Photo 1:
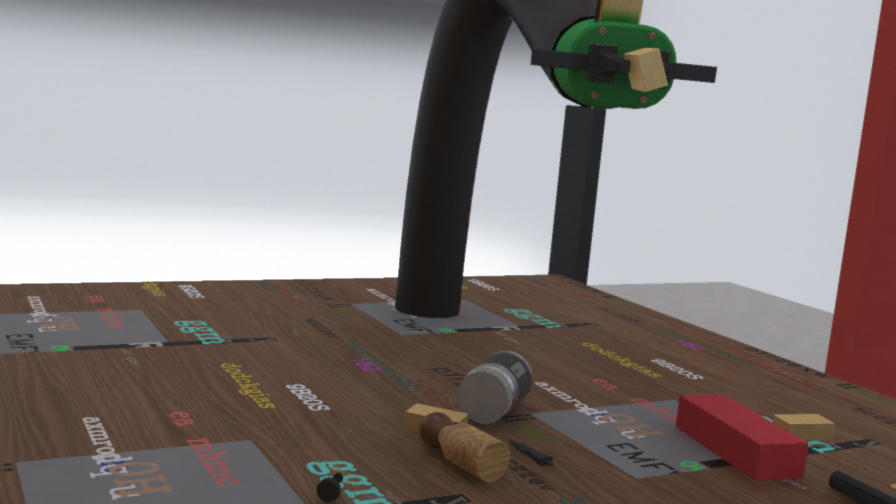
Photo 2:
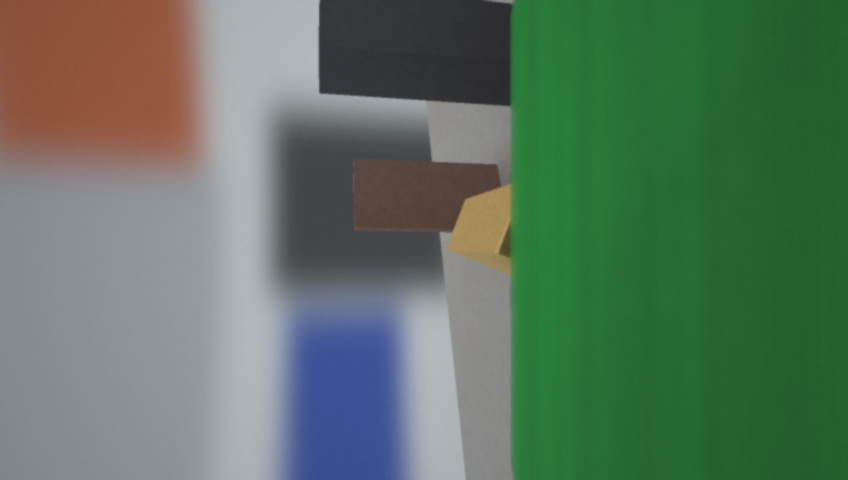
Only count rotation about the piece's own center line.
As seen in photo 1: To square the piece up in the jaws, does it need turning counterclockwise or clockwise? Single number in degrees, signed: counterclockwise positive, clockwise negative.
-22
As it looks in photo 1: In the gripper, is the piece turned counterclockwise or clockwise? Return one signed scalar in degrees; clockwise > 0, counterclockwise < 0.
-22
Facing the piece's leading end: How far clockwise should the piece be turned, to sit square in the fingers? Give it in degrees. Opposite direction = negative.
+22
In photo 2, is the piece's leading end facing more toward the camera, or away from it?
Away
